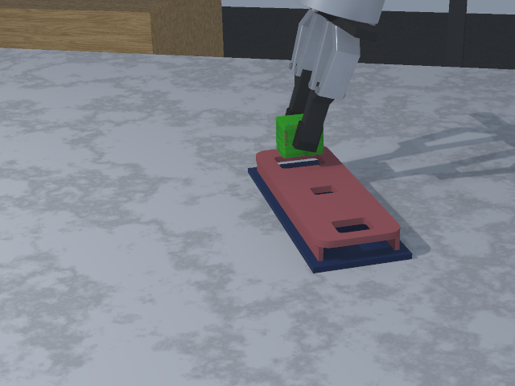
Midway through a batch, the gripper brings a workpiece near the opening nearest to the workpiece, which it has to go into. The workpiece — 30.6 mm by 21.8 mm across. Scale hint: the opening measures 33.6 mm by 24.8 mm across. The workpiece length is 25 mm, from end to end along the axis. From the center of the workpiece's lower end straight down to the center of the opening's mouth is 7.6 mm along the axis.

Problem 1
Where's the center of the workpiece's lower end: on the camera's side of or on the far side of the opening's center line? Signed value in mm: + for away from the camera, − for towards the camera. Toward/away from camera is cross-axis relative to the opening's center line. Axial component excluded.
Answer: 0

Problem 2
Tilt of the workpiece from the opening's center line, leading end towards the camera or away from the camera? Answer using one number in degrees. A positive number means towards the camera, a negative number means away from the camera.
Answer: 0

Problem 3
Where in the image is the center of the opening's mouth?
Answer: (299,160)

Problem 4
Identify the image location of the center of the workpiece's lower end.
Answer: (299,150)

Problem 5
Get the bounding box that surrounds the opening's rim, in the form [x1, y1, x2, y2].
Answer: [273, 152, 326, 169]

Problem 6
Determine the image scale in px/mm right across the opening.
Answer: 1.4

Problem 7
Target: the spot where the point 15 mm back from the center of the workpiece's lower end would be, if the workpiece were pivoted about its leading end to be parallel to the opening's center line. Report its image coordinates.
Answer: (299,131)

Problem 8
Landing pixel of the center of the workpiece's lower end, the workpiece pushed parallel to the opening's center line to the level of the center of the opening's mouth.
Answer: (299,160)

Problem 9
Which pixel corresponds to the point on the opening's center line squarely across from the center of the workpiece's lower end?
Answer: (299,150)
